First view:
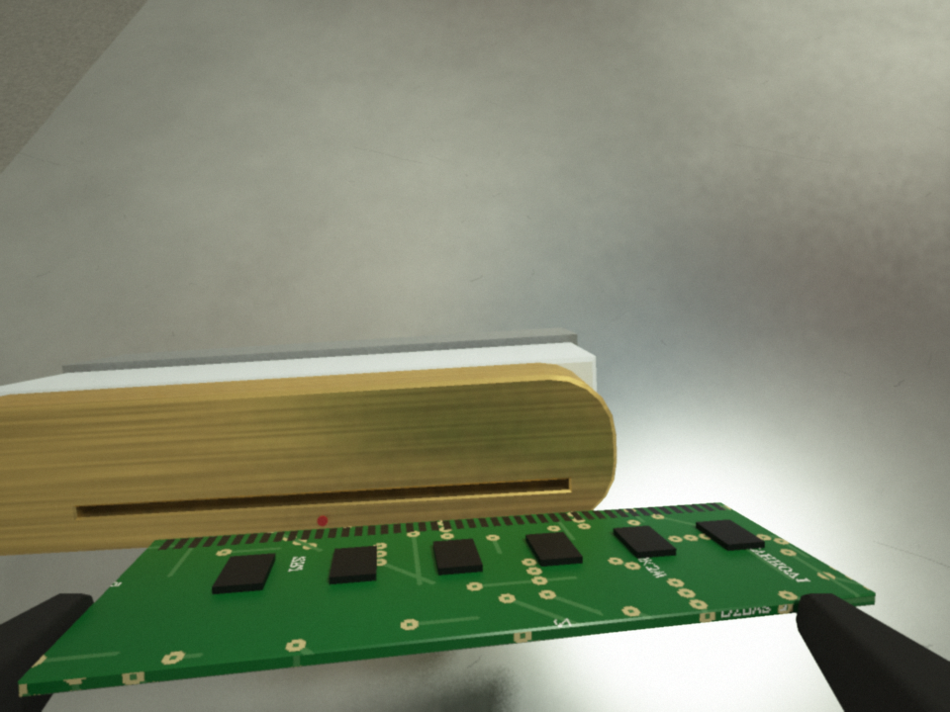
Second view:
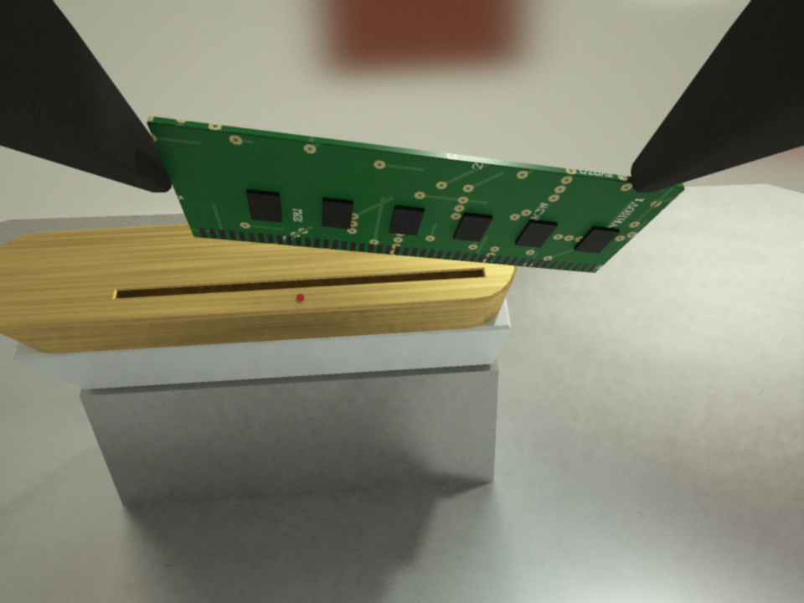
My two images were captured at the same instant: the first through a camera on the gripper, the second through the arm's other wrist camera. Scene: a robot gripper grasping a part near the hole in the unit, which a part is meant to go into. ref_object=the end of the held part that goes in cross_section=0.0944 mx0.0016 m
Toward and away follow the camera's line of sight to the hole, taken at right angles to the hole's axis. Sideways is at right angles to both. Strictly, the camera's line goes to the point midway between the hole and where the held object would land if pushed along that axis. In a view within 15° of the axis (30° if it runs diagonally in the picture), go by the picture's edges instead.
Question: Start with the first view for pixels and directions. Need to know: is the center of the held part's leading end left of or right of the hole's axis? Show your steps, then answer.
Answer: Leading end at (462, 523), hole at (320, 499)
Gap along the axis ≈ 12.6 mm
Pushed straight in, it lands at (464, 494)
Its miss has a component of 130.7 px right
Scale that way ≈ 5.25 px/mm
Offset = 130.7 / 5.25 = 24.9 mm
=> right

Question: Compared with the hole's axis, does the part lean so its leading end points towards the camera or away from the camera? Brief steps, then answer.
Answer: Leading end at (462, 523)
30 mm back along its center line: (500, 629)
If it were straight, that would be at (453, 637)
The difference has a component of 22.0 px towards the camera
At about 8.4 px/mm, that's 22.0 / 8.4 = 2.6 mm
Its tail end leans asin(2.6 / 30) = 5° that way, so its leading end points away from the camera
=> away

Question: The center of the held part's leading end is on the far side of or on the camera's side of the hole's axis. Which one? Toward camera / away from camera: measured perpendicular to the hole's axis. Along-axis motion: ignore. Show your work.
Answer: The first view: leading end at (462, 523), hole at (320, 499)
The second view: leading end at (407, 253), hole at (301, 283)
Let g be the gap along the axis, d the offset away from the first view's camera, and s the offset to the right in the first view
s ≈ 24.9 mm
In the first view it looks -10.0 mm out along the axis: 0.45 g + 0.87 d - 0.22 s = -10.0
In the second view it looks -3.2 mm out along the axis: 0.51 g - 0.56 d - 0.65 s = -3.2
Solving: g = 12.6 mm, d = -11.7 mm
=> camera's side

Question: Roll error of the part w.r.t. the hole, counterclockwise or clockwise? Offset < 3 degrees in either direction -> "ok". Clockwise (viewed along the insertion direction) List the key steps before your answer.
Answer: Across its leading end, its midline runs from (173, 543) to (707, 506)
Matched to the hole, that would run from (174, 560) to (707, 491)
So it's rolled about 4° clockwise
=> clockwise
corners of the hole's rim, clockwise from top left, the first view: (83, 507), (559, 479), (559, 491), (85, 517)
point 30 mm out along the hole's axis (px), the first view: (255, 583)
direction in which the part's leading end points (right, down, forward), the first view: [-0.17, -0.09, 0.98]
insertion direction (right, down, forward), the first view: [0.01, -0.12, 0.99]
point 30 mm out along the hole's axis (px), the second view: (269, 212)
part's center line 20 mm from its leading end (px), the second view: (425, 198)
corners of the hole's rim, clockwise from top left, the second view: (123, 289), (476, 269), (477, 276), (121, 297)
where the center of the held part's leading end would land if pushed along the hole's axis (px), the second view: (407, 279)
